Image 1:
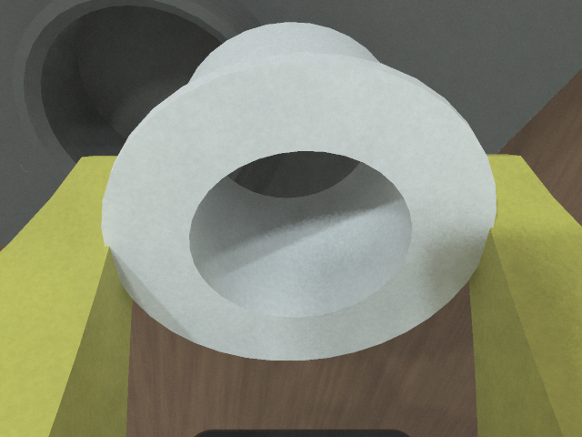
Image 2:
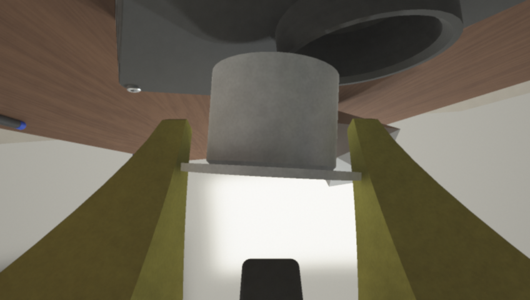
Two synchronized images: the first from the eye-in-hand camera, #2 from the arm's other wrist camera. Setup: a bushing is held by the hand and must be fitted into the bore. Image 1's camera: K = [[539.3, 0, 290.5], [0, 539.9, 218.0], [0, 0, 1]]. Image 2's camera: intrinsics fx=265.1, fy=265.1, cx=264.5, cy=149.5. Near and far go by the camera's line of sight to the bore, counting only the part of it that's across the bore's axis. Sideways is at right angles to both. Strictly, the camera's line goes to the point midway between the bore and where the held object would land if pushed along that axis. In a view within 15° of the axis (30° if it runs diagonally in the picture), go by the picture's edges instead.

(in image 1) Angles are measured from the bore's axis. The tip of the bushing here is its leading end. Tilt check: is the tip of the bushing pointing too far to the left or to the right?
left
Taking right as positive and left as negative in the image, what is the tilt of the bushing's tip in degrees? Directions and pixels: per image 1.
-8°
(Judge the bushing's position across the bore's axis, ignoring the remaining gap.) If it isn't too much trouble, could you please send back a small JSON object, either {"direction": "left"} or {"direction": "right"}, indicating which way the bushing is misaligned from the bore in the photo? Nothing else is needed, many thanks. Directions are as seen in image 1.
{"direction": "right"}
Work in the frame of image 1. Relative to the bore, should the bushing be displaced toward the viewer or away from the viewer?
Away from the viewer
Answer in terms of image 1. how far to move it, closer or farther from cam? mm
farther, 12 mm
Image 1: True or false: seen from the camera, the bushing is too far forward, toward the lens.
True
